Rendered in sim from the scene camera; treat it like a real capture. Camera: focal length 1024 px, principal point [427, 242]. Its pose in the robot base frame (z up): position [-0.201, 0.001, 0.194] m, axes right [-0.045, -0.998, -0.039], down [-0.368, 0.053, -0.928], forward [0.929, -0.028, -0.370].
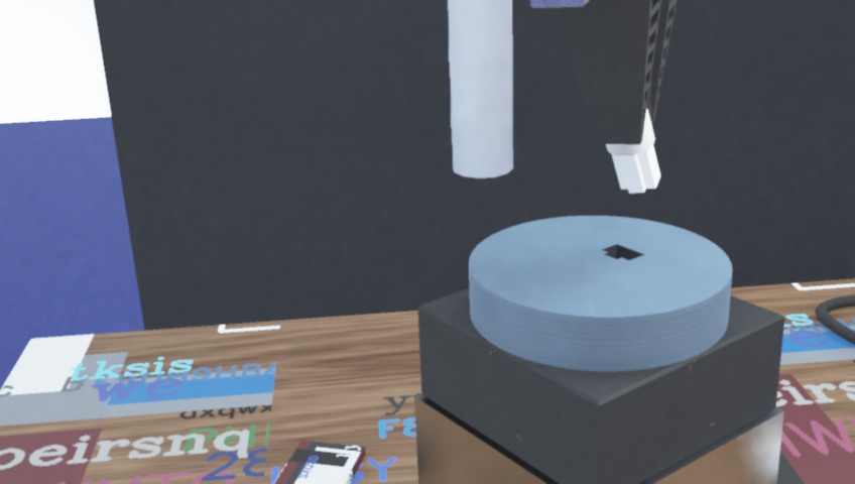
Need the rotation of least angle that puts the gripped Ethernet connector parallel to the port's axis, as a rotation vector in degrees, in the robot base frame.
[17, 12, 0]
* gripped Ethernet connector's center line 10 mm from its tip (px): [634, 158]
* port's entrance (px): [622, 252]

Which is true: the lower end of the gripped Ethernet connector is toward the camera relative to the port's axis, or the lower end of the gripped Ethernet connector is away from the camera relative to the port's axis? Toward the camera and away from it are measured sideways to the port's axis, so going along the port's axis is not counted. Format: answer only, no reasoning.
away

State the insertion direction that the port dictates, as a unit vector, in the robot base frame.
[0.00, 0.00, -1.00]

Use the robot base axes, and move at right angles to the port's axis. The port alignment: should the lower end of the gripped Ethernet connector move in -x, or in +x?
-x

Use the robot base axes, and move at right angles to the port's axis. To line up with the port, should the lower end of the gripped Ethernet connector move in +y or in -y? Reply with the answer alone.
+y

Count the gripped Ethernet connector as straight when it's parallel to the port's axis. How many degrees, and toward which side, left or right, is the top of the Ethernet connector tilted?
13.7 degrees, left

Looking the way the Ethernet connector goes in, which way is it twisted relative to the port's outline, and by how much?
Counterclockwise, 26.7°

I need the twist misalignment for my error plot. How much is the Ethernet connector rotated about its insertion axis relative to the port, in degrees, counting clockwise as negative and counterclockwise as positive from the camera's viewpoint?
26.7°
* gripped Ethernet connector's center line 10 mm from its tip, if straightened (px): [642, 153]

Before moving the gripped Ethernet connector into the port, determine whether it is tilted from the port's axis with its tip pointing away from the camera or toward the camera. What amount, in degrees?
away, 16.4 degrees
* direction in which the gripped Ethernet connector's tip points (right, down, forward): [0.32, 0.77, 0.55]
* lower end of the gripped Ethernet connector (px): [640, 183]

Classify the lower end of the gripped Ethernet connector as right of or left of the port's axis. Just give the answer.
right
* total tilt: 21.2 degrees
